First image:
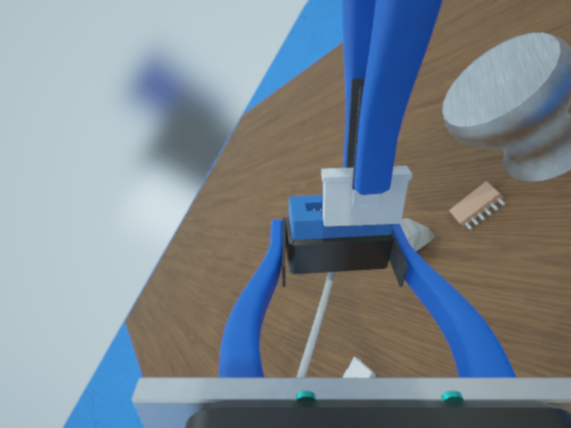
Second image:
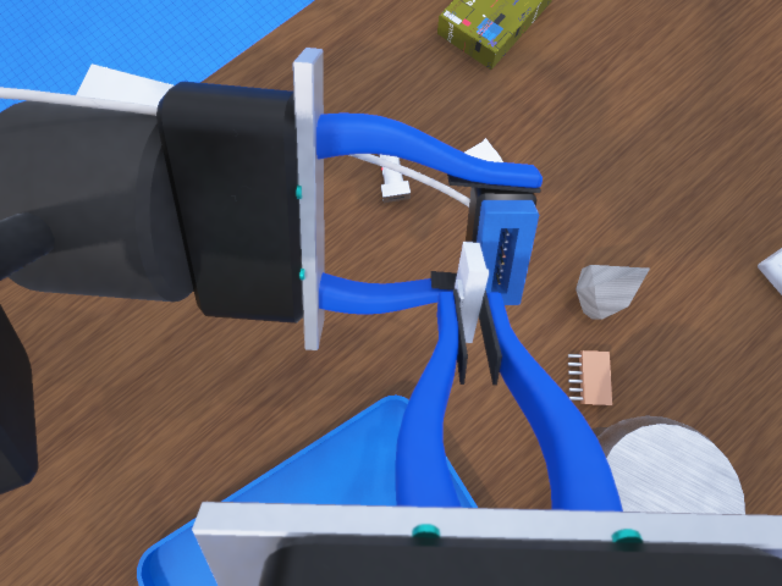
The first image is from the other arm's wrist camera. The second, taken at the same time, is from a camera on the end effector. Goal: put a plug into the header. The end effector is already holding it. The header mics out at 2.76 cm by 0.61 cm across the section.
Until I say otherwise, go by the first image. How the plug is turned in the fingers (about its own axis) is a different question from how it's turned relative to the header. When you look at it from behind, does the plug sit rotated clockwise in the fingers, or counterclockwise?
clockwise

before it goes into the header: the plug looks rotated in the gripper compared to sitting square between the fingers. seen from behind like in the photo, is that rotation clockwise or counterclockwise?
clockwise

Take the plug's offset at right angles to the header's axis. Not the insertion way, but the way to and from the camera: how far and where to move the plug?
11.7 mm farther from the camera

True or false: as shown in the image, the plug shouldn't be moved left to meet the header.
False

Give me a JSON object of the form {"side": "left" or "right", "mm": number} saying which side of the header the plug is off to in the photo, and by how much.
{"side": "right", "mm": 8.4}

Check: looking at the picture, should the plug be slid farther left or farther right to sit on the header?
Farther left

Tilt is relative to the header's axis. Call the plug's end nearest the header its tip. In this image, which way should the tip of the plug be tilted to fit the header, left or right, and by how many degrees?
Left, 2.3 degrees

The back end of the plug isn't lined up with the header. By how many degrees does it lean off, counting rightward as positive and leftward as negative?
-2.3°

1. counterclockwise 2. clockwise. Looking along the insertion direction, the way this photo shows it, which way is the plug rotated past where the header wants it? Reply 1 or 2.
2

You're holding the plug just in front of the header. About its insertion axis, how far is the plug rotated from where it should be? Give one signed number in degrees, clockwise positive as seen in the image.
+4.8°
